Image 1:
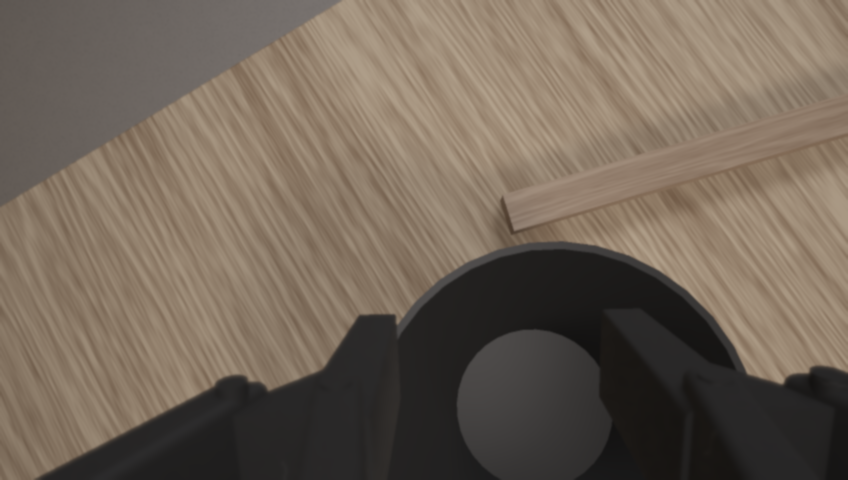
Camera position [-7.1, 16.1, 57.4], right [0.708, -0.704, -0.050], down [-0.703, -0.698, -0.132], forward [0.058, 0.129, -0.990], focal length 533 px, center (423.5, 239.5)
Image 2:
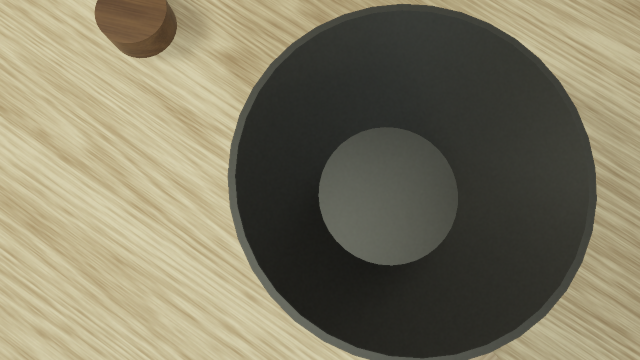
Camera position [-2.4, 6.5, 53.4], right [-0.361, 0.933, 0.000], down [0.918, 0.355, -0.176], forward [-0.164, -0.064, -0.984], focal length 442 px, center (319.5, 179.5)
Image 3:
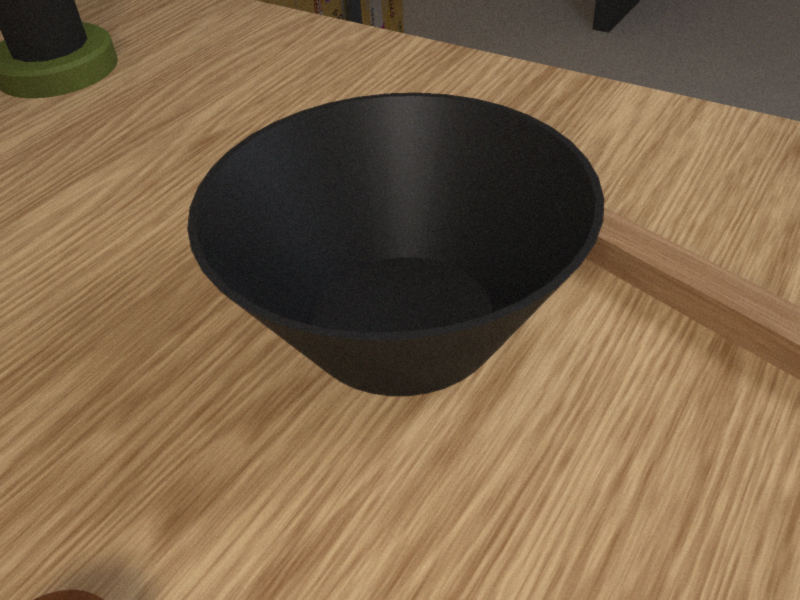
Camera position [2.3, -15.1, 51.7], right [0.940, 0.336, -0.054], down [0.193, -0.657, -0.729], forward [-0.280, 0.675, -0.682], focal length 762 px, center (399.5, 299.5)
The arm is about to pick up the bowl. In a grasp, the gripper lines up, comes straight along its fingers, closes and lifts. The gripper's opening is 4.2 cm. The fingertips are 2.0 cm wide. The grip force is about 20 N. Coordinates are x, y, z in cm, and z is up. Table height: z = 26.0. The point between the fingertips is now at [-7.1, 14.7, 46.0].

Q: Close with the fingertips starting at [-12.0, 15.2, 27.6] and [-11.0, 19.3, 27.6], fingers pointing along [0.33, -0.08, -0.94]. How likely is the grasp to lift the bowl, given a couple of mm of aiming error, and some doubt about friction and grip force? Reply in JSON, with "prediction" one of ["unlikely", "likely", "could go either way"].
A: {"prediction": "unlikely"}
